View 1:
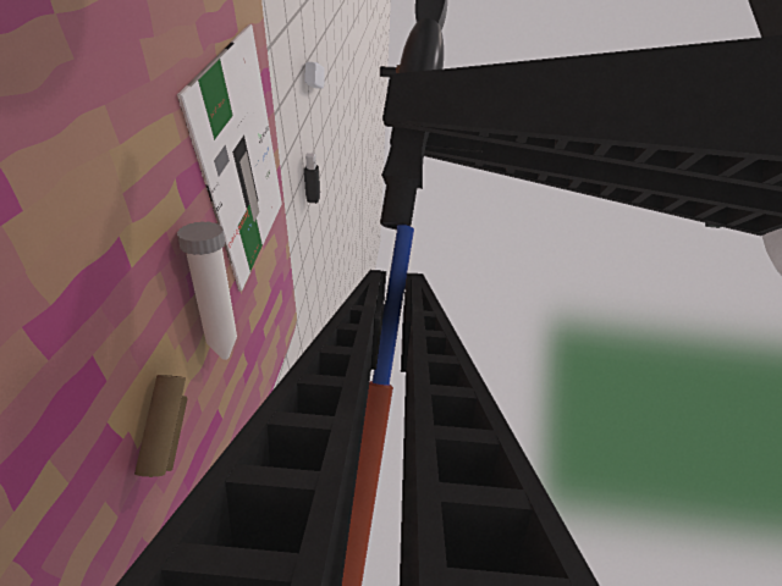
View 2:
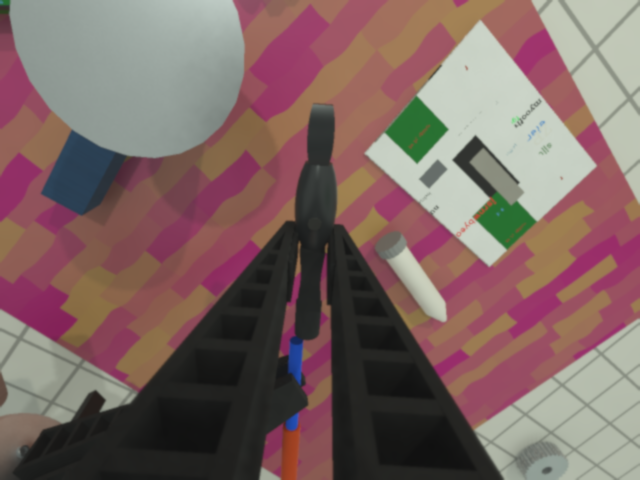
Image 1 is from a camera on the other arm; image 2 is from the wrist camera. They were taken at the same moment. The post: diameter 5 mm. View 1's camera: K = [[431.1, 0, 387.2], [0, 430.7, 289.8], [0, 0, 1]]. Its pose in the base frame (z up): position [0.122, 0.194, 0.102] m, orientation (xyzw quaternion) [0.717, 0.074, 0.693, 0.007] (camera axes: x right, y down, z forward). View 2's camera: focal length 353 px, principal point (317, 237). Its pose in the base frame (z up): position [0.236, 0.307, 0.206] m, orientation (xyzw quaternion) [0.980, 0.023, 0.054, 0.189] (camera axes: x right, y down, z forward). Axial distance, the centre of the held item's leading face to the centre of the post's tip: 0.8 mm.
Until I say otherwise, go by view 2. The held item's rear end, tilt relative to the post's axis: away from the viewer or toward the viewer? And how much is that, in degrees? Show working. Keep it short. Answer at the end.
If it were straight, the held item would be seen about 51° from end-on
It's seen about 51° from end-on
Its rear end leans 51 - 51 = 0°
Final answer: 0°
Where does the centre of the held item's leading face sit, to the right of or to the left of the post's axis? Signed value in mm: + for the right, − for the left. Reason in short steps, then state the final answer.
Leading end at (306, 332), post at (296, 340)
Gap along the axis ≈ 0.8 mm
Pushed straight on, it lands at (306, 334)
Its miss has a component of 9.7 px to the right
Scale that way ≈ 2.68 px/mm
Offset = 9.7 / 2.68 = 3.6 mm
Final answer: 3.6
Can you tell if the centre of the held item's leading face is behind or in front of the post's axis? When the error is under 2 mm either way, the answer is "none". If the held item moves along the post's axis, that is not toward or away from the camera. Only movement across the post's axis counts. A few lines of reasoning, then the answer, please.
View 2: leading end at (306, 332), post at (296, 340)
View 1: leading end at (395, 226), post at (405, 227)
Let g be the gap along the axis, d the offset away from view 2's camera, and s the offset to the right in view 2
s ≈ 3.6 mm
In view 2 it looks 3.0 mm out along the axis: 0.76 g + 0.65 d - 0.01 s = 3.0
In view 1 it looks -3.2 mm across the axis (right is positive): -0.99 d + 0.12 s = -3.2
Solving: g = 0.9 mm, d = 3.7 mm
Final answer: Behind
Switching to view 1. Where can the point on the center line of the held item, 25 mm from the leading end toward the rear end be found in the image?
(408, 147)
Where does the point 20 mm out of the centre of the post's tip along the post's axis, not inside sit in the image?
(416, 161)
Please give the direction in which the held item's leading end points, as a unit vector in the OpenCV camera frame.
[-0.16, 0.98, -0.09]
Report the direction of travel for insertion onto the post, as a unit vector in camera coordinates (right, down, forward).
[-0.16, 0.98, -0.09]
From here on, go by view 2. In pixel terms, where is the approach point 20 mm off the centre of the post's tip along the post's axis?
(299, 294)
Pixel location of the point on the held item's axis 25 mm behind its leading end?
(310, 275)
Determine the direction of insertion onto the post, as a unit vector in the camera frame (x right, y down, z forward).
[-0.07, 0.91, 0.41]
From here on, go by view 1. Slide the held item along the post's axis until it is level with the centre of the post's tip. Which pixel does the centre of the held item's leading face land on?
(394, 229)
